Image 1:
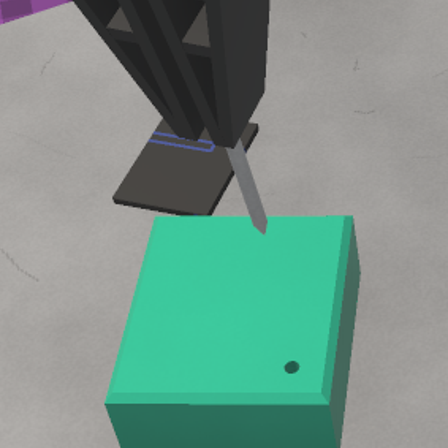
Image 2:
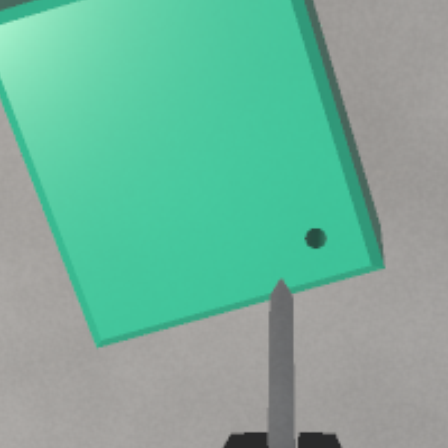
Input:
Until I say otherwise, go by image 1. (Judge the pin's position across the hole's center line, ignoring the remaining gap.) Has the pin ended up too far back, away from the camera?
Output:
Yes

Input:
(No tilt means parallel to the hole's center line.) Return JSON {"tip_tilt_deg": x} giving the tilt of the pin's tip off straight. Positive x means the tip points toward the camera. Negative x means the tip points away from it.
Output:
{"tip_tilt_deg": -10}

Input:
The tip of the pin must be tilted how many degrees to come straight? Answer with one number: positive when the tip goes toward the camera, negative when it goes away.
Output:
+10°

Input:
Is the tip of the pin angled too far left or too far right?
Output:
Too far right

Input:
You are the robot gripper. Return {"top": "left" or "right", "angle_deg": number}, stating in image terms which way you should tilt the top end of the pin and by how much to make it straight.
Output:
{"top": "right", "angle_deg": 4}
